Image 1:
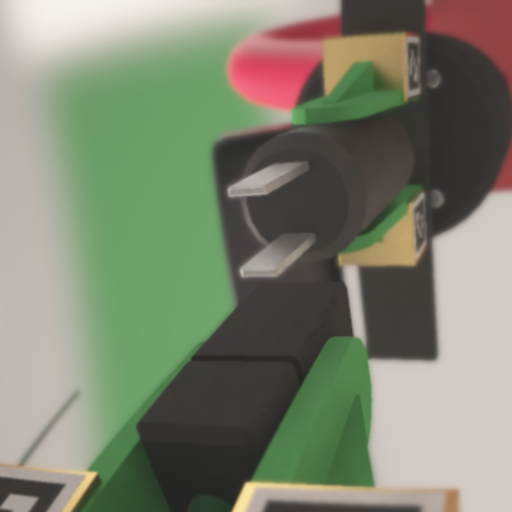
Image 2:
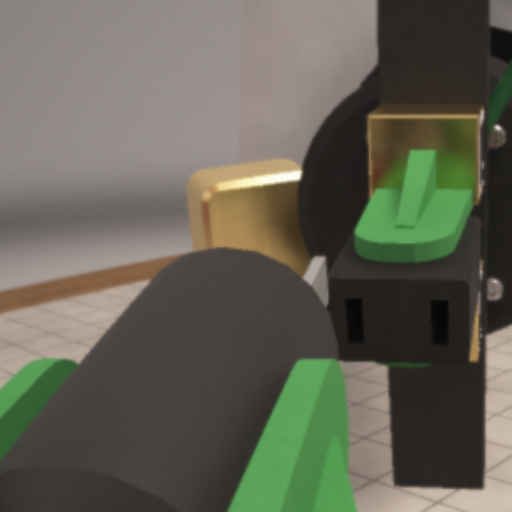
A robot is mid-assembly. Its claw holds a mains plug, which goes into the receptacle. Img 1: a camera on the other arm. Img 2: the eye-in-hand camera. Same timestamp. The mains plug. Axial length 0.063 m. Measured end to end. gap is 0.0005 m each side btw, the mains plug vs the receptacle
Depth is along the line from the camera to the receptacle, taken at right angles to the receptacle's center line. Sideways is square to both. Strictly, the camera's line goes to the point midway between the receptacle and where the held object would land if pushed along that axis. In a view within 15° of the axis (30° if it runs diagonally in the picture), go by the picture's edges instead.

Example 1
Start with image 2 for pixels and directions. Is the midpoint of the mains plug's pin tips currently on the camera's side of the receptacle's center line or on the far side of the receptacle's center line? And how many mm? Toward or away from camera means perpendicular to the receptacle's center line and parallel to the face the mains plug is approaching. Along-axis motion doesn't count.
Camera's side, 2.2 mm
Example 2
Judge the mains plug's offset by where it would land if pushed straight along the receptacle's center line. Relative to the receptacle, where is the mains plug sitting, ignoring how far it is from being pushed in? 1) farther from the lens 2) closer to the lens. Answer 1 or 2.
2
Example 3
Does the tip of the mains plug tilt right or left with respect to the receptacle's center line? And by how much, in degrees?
Left, 3 degrees
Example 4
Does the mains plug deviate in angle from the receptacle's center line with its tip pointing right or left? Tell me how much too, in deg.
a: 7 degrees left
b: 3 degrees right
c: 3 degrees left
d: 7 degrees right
c
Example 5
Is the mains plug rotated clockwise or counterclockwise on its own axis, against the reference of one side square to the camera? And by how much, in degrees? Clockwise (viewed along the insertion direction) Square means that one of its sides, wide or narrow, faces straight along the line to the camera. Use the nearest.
Counterclockwise, 34 degrees
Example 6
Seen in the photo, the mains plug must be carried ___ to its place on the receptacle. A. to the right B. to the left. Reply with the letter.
A
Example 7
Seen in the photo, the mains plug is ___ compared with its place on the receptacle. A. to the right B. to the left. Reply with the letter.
B
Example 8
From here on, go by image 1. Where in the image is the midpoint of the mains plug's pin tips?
(251, 232)
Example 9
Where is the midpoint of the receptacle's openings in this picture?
(310, 353)
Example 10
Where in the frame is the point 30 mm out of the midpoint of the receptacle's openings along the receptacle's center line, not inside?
(363, 270)
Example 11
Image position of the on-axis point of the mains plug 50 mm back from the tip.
(350, 166)
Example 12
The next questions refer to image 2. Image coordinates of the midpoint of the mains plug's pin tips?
(276, 278)
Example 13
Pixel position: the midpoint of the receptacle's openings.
(397, 322)
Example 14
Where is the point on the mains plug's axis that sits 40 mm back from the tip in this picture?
(180, 446)
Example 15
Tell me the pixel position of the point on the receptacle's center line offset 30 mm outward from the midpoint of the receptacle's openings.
(361, 429)
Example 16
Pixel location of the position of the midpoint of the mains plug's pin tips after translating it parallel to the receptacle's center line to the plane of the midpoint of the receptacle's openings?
(294, 253)
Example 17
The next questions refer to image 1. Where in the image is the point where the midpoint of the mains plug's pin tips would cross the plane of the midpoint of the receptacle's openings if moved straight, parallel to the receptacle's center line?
(222, 257)
